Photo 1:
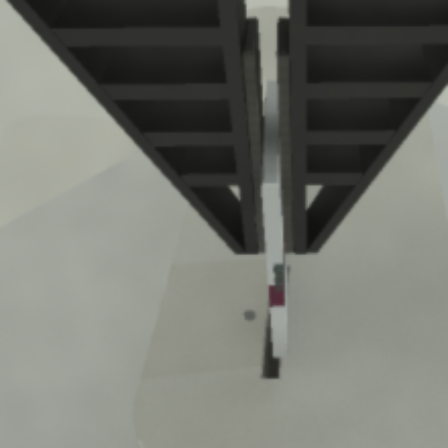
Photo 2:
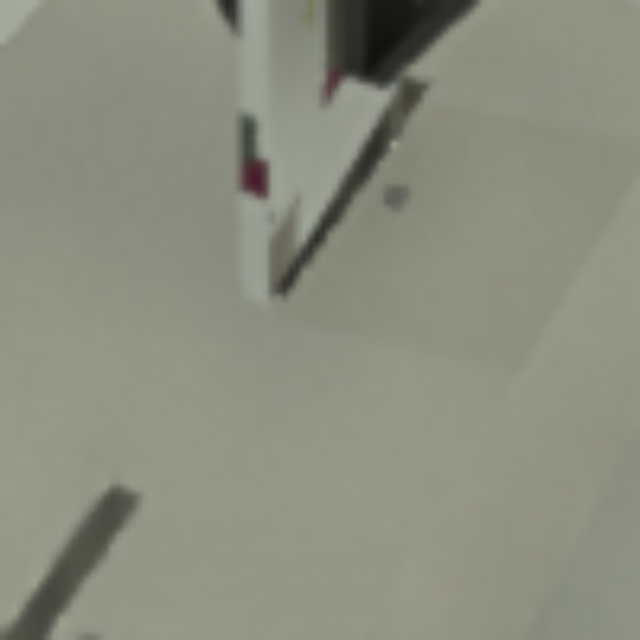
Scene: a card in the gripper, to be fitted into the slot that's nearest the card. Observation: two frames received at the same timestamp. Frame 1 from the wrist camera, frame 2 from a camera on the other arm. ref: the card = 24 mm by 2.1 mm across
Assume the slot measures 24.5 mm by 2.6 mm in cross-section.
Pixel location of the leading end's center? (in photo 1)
(280, 301)
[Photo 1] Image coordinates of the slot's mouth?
(276, 317)
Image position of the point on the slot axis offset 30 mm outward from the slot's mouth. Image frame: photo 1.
(277, 160)
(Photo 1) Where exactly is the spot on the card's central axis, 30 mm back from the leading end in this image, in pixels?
(272, 141)
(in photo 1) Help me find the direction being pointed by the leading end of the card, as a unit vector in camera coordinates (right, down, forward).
[0.00, 0.63, 0.78]
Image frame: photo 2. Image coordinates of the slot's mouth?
(345, 178)
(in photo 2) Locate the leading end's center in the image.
(322, 189)
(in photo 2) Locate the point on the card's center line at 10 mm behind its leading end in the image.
(324, 99)
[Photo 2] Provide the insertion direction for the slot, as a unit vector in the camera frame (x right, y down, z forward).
[0.09, 0.73, 0.68]
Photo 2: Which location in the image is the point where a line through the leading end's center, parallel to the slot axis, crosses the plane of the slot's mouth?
(322, 198)
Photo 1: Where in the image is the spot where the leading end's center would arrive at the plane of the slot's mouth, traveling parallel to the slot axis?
(280, 306)
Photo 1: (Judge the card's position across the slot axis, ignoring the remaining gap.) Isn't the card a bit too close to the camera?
No
